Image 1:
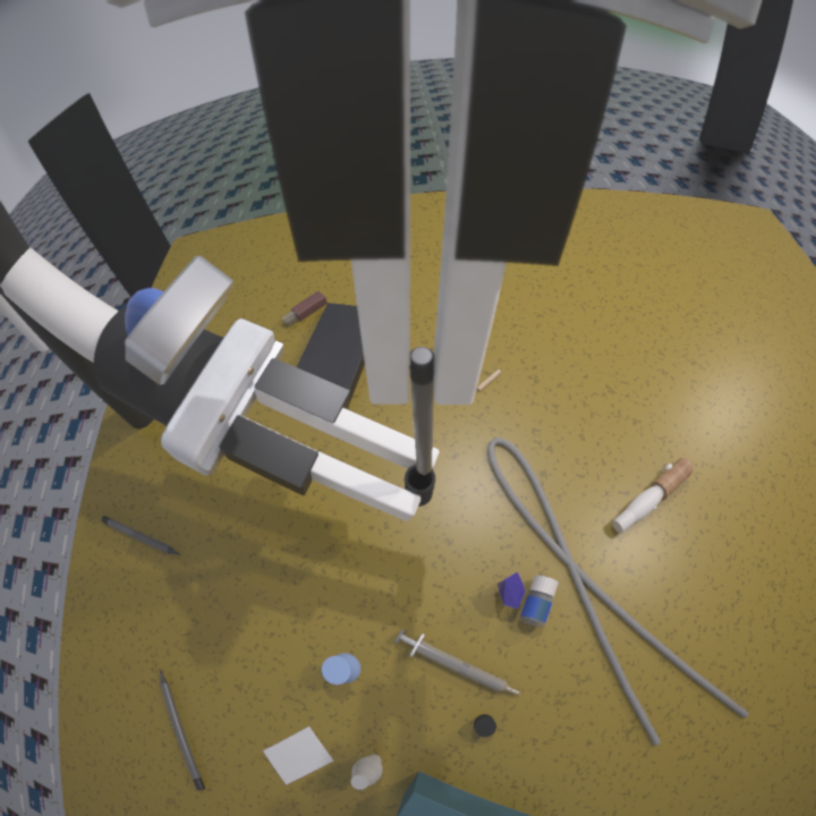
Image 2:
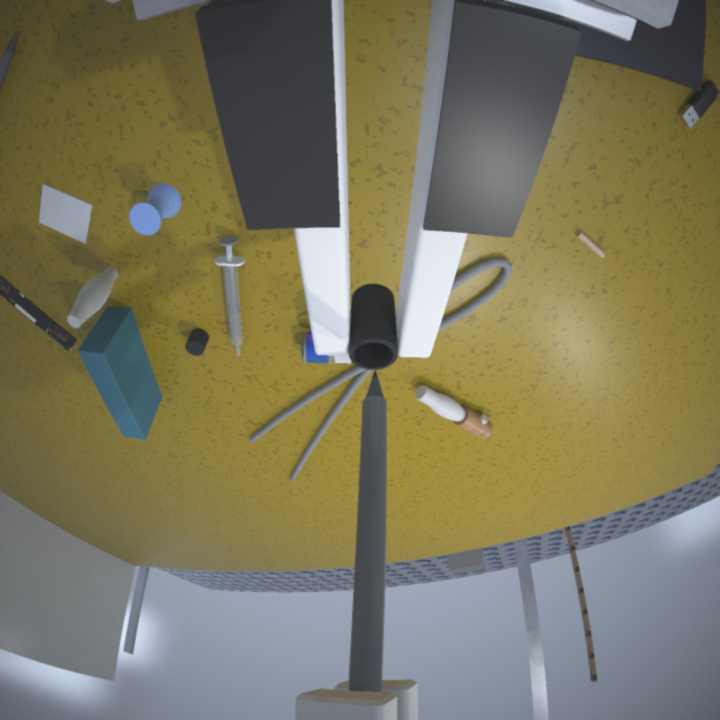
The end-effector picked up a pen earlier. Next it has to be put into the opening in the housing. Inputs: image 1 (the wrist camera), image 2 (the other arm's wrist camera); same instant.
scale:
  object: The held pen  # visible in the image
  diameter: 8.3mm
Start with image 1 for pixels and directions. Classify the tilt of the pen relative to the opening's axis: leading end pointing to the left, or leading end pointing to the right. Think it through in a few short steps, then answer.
Leading end at (424, 474)
50 mm back along its center line: (423, 439)
If it were straight, that would be at (428, 438)
The difference has a component of 4.9 px to the left
At about 2.24 px/mm, that's 4.9 / 2.24 = 2.2 mm
Its rear end leans asin(2.2 / 50) = 3° that way, so its leading end points to the right
Answer: right

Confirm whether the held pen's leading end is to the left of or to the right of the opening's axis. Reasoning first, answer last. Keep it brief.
Leading end at (424, 474), opening at (420, 477)
Gap along the axis ≈ 5.5 mm
Pushed straight in, it lands at (424, 478)
Its miss has a component of 3.9 px to the right
Scale that way ≈ 1.77 px/mm
Offset = 3.9 / 1.77 = 2.2 mm
Answer: right
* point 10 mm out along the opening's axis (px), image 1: (420, 472)
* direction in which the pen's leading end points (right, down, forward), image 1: [0.06, 0.45, 0.89]
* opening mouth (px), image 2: (373, 355)
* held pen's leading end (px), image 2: (375, 371)
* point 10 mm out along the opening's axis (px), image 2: (373, 378)
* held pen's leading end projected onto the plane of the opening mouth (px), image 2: (375, 359)
